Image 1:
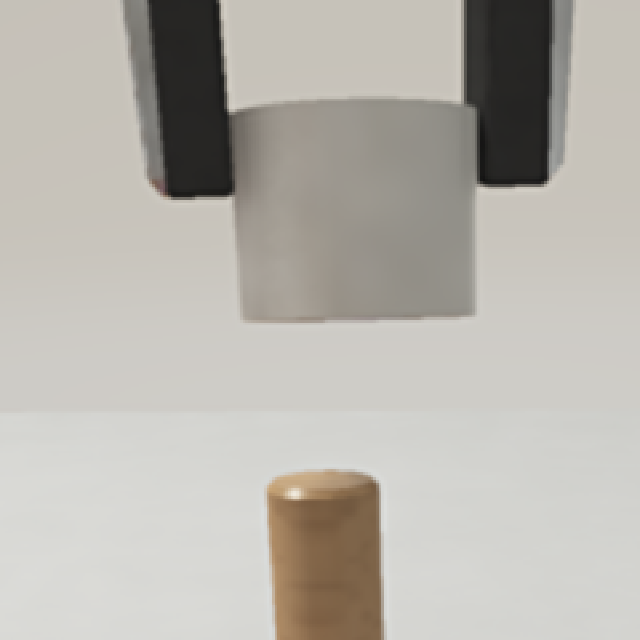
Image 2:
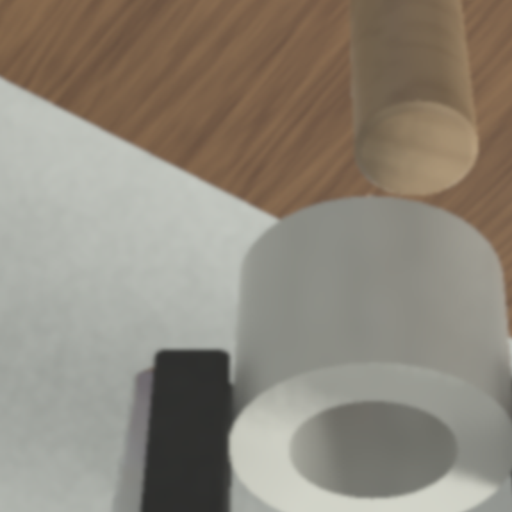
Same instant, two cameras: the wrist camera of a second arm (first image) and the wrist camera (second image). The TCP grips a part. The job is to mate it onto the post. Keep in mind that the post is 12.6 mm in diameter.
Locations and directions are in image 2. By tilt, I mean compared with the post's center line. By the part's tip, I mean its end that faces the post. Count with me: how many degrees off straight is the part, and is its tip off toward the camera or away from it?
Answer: 4.3 degrees, toward the camera.
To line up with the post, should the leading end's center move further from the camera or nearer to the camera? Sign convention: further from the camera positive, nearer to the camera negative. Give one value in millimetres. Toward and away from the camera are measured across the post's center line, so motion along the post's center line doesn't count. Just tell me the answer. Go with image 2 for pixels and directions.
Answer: -3
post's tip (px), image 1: (322, 479)
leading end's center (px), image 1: (358, 320)
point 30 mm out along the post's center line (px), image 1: (307, 167)
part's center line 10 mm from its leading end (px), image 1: (355, 215)
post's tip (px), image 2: (416, 154)
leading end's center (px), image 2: (370, 284)
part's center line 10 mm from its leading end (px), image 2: (371, 368)
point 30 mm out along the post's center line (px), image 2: (433, 377)
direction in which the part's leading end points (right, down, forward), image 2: [0.02, -0.70, 0.71]
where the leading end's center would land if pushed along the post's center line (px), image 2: (365, 176)
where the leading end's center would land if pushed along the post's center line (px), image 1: (364, 471)
